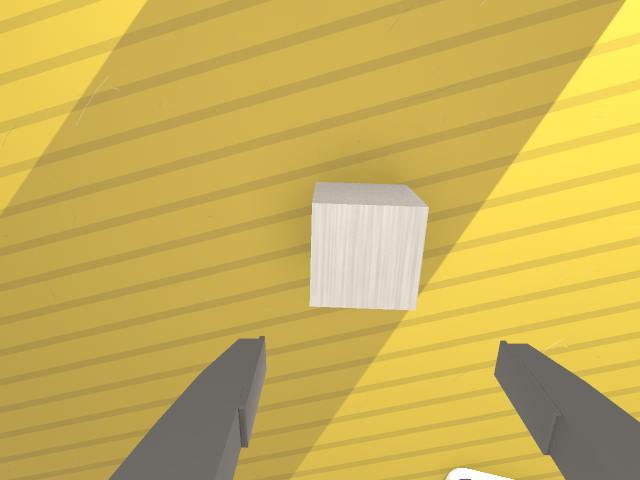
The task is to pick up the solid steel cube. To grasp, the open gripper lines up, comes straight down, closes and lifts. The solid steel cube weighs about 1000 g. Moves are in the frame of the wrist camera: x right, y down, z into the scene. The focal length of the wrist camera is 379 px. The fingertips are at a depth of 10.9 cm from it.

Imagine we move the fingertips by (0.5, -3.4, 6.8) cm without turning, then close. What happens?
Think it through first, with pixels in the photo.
Open fingertips: (298, 236) and (439, 238)
Their height above the table: 4.3 cm
Way in: clear.
The fingers overlap it by 0.7 cm from their tips.
Width at the pads: 5.0 cm
Once gripped, the pads press on it head-on.
Weight: about 1000 g
Center of mass: (361, 240), 0.8 cm horizontally from the middle of where it's gripped
The pads can hold that.
Answer: It's held firmly, and lifts cleanly.

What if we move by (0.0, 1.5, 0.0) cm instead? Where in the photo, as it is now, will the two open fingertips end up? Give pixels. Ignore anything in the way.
(265, 406) and (496, 411)

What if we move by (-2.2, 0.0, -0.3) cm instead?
(186, 356) and (422, 361)

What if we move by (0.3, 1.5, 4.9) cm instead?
(290, 354) and (448, 357)

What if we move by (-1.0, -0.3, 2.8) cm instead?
(248, 323) and (431, 326)
